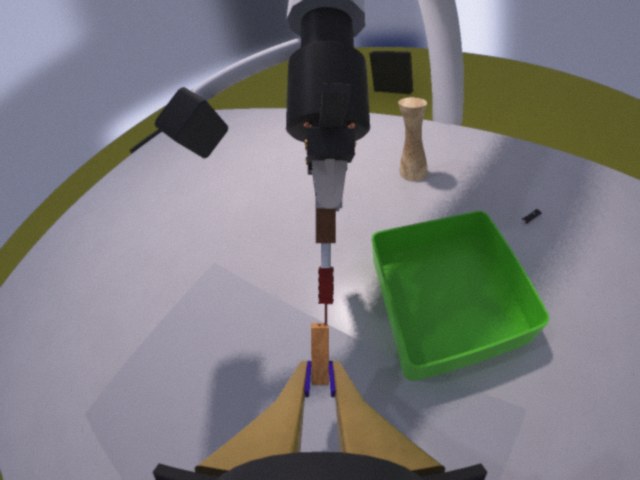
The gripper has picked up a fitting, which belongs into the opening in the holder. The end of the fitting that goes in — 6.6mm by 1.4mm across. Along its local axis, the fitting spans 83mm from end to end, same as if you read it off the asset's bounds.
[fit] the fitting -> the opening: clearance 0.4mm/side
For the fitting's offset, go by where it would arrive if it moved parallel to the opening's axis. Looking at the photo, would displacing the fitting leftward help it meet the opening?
Yes
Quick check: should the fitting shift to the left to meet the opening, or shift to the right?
It should shift to the left.
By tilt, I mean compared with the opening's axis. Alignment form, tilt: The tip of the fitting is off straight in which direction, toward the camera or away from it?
The tip is off straight by 6° away from the camera.
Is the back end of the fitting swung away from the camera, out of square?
No
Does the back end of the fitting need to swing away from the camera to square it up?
Yes
